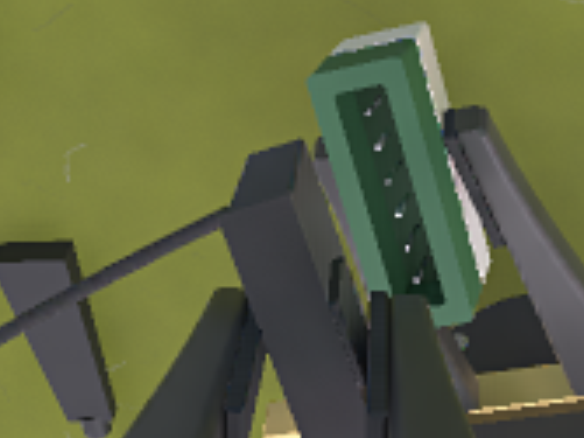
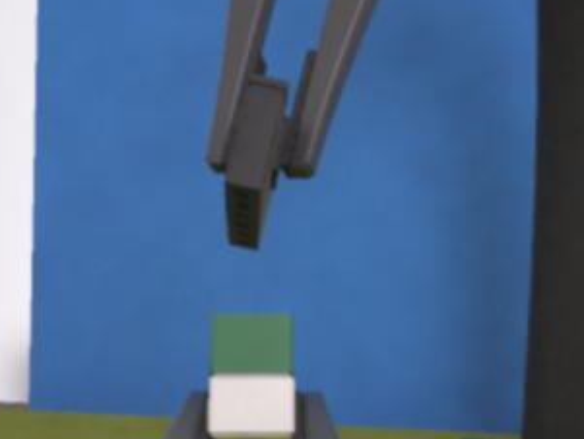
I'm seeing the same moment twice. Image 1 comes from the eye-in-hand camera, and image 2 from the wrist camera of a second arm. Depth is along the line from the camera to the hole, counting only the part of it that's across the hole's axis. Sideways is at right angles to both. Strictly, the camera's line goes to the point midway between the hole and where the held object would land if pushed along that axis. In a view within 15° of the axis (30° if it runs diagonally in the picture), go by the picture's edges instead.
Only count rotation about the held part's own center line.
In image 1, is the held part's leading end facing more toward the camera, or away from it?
Away

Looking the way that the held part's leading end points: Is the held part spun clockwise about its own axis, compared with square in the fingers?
No

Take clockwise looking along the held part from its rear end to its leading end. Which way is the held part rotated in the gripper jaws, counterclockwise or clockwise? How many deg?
Counterclockwise, 20 degrees
